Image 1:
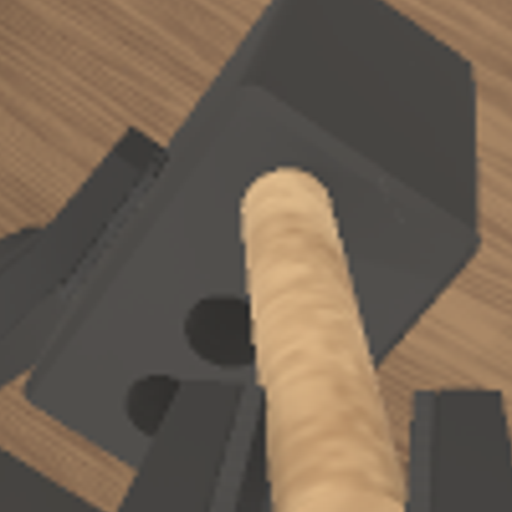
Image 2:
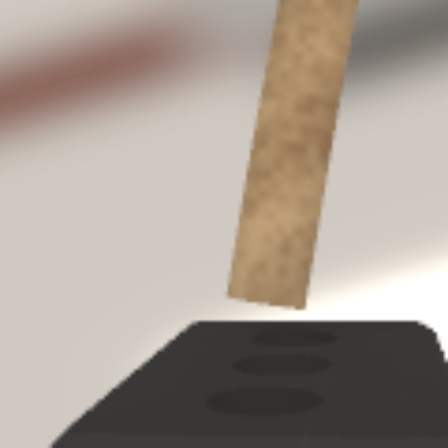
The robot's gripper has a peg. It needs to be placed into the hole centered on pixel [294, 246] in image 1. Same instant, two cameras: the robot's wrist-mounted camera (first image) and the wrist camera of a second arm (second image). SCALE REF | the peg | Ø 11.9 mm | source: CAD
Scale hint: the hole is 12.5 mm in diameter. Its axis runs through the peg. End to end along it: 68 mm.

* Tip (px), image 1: (286, 210)
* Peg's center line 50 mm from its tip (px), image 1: (325, 425)
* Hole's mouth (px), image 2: (294, 338)
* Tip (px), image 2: (265, 302)
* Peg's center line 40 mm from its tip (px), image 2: (310, 43)
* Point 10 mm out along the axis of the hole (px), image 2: (293, 268)
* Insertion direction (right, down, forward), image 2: [0.00, 0.99, 0.14]
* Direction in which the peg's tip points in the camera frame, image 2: [-0.16, 0.99, 0.02]
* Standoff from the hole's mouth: 4 mm
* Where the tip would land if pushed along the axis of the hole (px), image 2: (266, 330)
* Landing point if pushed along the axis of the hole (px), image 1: (290, 196)
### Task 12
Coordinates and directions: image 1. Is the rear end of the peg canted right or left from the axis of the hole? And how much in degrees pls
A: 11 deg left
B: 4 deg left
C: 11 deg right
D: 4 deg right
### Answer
C
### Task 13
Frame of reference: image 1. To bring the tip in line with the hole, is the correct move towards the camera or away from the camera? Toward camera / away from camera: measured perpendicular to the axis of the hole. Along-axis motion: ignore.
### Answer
Away
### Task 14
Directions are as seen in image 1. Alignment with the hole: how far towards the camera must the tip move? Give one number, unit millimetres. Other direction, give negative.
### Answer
-7
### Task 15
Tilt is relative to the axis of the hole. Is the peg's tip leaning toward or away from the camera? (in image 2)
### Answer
It's leaning toward the camera.
